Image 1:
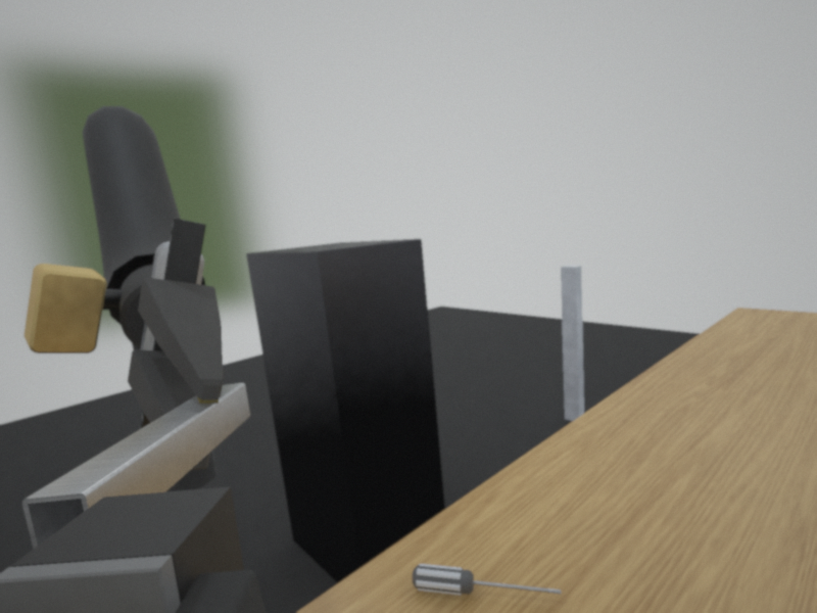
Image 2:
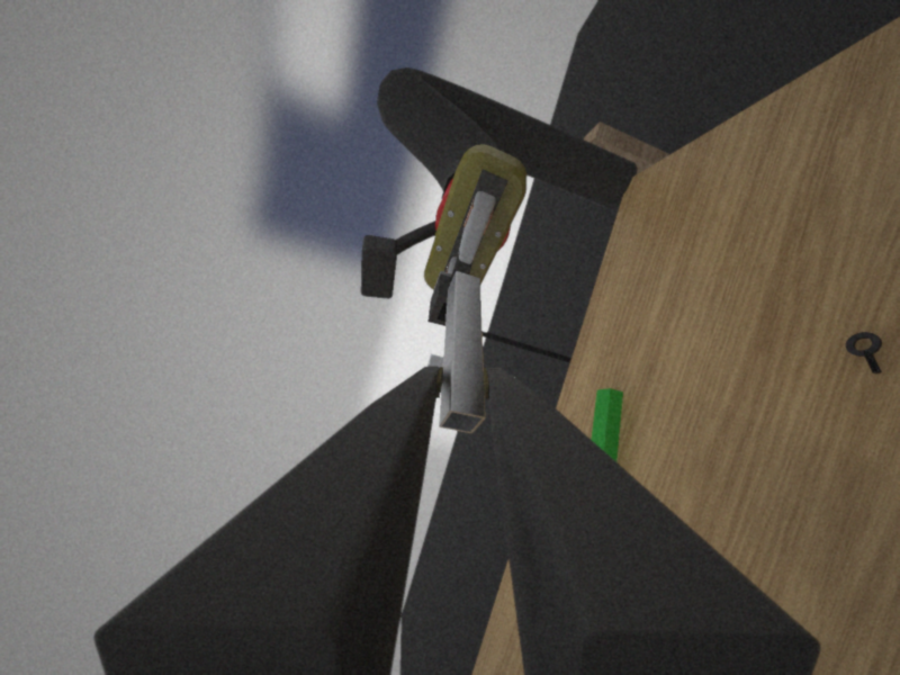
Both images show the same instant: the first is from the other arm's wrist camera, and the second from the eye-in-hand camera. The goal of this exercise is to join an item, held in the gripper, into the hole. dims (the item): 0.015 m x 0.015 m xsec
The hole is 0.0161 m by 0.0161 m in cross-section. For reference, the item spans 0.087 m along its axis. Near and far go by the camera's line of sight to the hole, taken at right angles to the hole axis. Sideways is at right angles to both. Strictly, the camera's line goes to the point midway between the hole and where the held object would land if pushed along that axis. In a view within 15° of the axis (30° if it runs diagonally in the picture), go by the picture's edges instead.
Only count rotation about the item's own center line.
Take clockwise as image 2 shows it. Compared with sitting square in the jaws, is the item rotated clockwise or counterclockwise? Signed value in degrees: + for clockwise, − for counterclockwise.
20
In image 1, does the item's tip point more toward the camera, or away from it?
Toward
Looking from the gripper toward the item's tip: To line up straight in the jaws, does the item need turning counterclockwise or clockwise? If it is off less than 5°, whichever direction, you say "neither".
Counterclockwise
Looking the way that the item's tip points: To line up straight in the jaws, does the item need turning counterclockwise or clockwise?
Counterclockwise
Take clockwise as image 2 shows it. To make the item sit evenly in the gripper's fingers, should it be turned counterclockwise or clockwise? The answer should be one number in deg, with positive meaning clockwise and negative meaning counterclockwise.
-20
